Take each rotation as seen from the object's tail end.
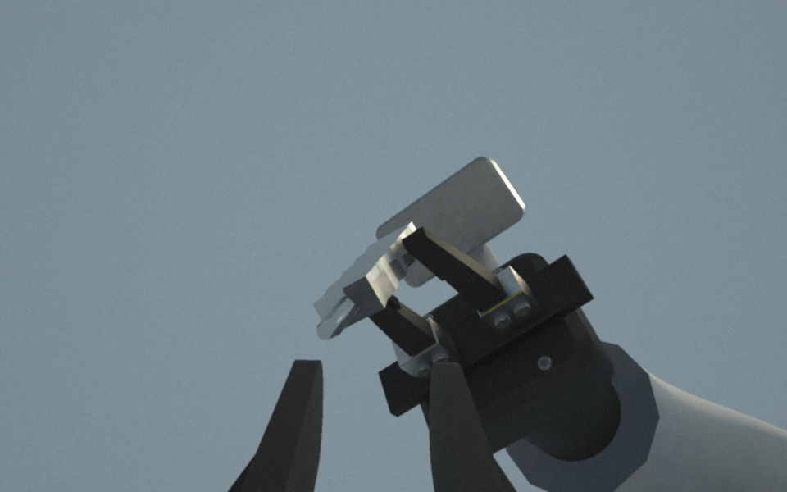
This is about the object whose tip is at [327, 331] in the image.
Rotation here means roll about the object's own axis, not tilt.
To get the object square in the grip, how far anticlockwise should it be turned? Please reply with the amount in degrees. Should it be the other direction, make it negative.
-5.8

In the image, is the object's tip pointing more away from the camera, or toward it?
Toward

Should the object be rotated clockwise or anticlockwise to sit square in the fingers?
Clockwise
